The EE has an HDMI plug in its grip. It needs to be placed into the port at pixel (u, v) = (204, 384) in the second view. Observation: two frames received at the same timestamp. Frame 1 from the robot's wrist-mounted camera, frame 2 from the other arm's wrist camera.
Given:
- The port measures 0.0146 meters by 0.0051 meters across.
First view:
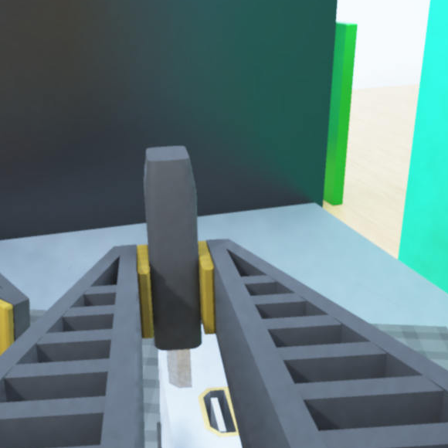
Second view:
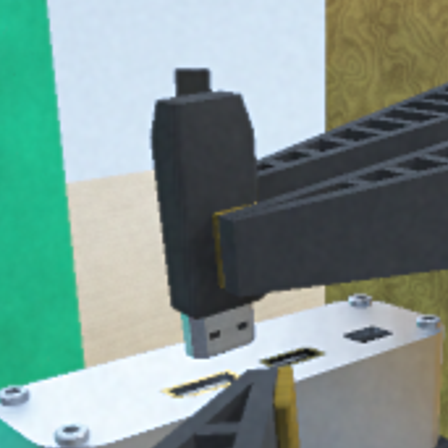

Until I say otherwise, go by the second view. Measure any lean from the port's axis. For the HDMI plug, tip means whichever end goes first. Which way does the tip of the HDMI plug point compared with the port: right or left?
Right

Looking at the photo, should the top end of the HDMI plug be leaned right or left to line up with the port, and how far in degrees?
Right, 3°

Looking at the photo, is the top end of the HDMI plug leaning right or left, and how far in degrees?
Left, 3°

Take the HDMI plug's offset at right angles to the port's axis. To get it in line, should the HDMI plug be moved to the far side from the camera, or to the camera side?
To the far side from the camera, 7.2 mm.

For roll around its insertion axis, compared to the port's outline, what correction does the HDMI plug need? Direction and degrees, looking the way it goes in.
Counterclockwise 3°

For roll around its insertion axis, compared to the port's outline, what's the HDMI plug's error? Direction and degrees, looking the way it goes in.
Clockwise 3°

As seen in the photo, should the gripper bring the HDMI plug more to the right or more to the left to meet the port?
It should bring it more to the left.

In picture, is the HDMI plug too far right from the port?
Yes

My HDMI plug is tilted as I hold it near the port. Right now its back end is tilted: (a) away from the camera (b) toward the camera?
b

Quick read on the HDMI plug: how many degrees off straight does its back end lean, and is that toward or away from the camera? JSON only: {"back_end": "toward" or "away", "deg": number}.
{"back_end": "toward", "deg": 4}
